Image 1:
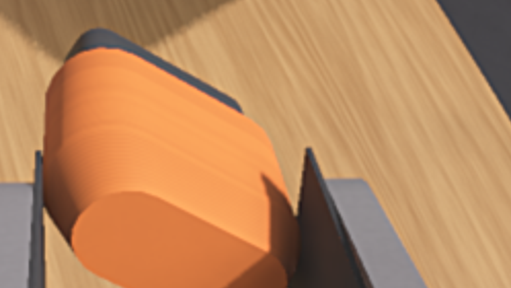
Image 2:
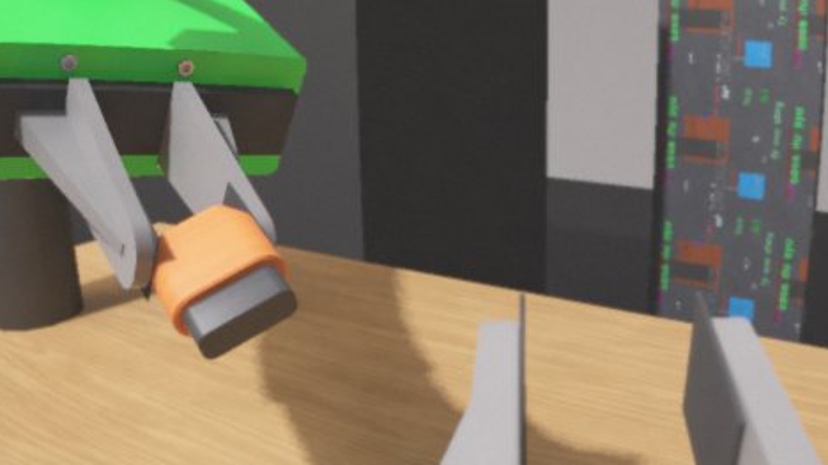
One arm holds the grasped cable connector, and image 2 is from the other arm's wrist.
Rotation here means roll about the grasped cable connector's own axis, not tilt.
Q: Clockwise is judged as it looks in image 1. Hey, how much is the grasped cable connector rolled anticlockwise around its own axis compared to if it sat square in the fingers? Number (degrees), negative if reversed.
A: -31
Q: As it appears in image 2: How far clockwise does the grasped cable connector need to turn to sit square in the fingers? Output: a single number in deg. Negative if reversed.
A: 31
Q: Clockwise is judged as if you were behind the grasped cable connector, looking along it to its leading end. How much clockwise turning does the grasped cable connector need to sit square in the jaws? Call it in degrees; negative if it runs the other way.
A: -31
